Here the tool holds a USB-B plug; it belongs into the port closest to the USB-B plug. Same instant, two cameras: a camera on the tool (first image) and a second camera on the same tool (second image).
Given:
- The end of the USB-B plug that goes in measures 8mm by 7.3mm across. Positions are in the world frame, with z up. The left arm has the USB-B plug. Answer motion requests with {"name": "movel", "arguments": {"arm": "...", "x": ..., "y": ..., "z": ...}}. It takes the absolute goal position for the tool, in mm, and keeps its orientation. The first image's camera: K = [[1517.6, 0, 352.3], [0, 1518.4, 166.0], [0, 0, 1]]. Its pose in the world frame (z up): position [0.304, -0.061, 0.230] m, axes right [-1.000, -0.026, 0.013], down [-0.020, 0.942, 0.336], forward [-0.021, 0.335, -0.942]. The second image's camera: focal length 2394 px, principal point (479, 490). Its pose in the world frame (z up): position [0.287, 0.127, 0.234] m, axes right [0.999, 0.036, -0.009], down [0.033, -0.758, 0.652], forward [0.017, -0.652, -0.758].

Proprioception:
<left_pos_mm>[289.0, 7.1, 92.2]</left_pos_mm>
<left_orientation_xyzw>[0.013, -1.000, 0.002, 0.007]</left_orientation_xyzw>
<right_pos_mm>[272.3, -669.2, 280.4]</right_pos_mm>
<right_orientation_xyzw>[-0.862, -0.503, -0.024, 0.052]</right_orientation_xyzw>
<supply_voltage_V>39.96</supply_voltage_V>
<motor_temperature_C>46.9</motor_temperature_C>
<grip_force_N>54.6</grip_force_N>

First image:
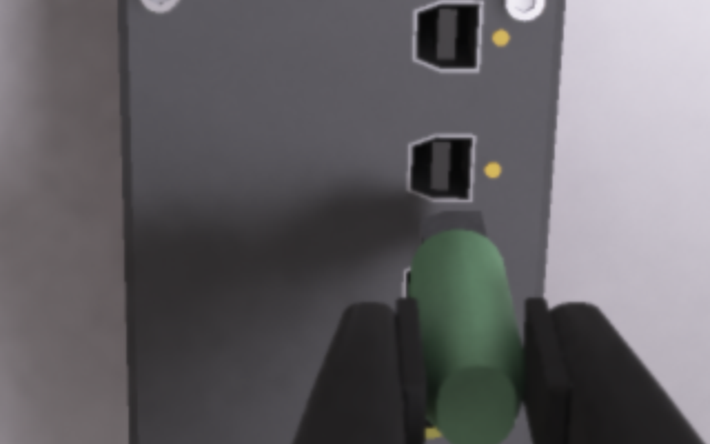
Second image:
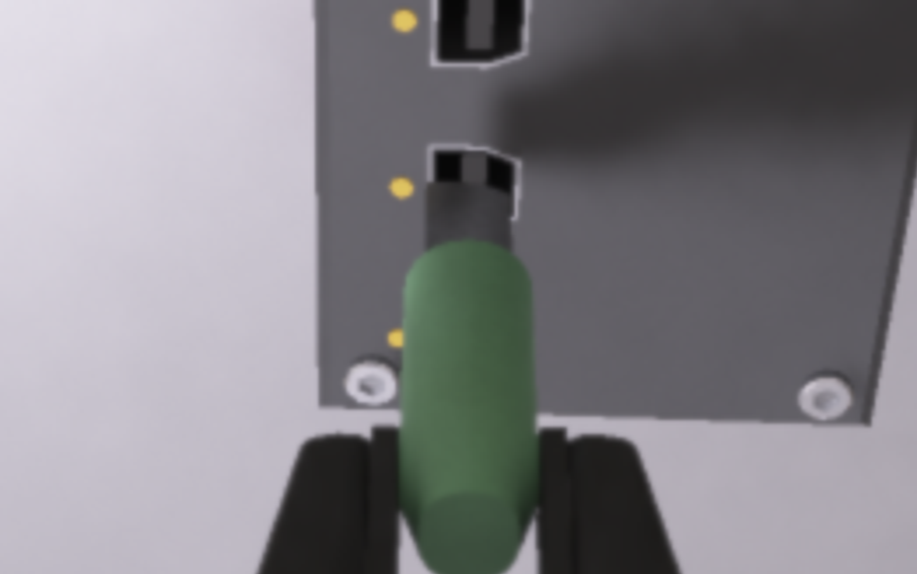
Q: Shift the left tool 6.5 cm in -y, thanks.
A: {"name": "movel", "arguments": {"arm": "left", "x": 289.0, "y": -57.9, "z": 92.2}}
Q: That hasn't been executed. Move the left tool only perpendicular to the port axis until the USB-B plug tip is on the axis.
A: {"name": "movel", "arguments": {"arm": "left", "x": 289.5, "y": 2.2, "z": 92.2}}
